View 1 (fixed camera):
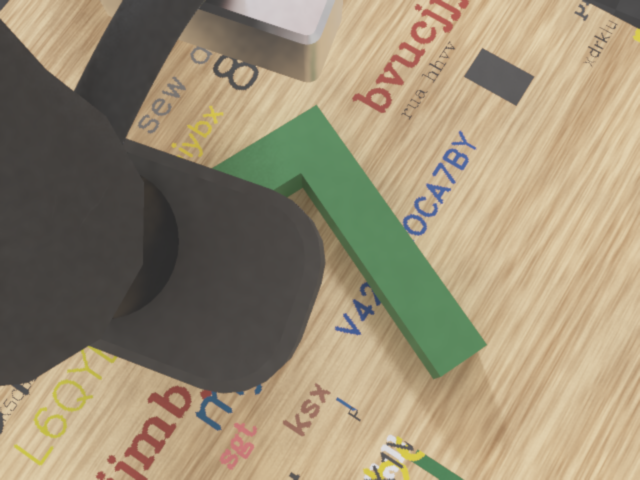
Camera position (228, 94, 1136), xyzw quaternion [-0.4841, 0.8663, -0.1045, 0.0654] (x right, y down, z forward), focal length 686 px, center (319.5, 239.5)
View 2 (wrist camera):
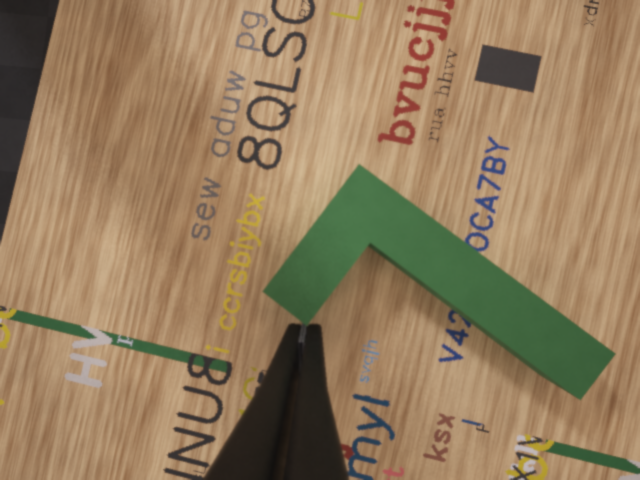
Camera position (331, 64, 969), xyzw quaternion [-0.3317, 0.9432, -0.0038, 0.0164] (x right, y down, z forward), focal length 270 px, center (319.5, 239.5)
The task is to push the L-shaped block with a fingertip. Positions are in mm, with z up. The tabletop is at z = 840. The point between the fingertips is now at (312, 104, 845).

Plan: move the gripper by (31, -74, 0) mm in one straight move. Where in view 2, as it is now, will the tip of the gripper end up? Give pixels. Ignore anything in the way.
(353, 170)

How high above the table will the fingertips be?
5 mm

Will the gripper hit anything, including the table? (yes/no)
yes
